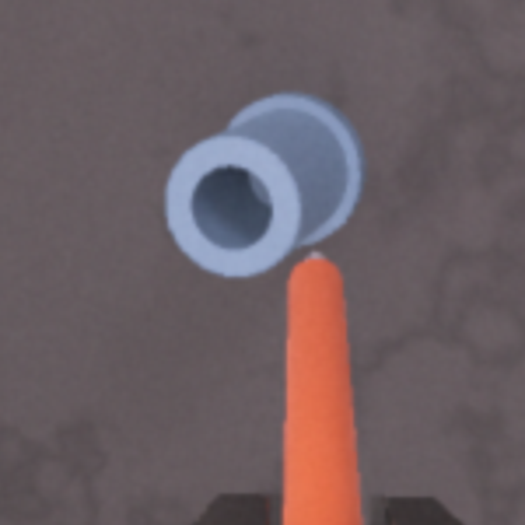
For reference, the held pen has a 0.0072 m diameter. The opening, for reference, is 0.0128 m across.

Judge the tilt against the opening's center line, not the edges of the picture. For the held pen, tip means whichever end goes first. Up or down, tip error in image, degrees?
Up 4°

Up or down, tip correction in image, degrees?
Down 4°

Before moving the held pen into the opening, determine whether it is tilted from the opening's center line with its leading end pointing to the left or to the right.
left

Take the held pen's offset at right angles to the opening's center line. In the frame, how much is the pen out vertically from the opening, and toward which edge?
3.8 mm, toward the bottom edge

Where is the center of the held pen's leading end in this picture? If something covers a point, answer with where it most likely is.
(314, 250)

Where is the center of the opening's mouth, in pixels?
(231, 208)

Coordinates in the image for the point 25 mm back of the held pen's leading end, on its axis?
(316, 304)

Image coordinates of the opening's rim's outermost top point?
(230, 165)

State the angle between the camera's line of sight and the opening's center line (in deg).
19

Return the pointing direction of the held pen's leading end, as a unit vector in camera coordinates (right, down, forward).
[-0.01, -0.43, 0.90]

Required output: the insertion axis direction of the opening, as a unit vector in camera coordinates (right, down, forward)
[0.23, -0.36, 0.90]

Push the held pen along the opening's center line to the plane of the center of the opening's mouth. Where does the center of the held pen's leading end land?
(329, 238)
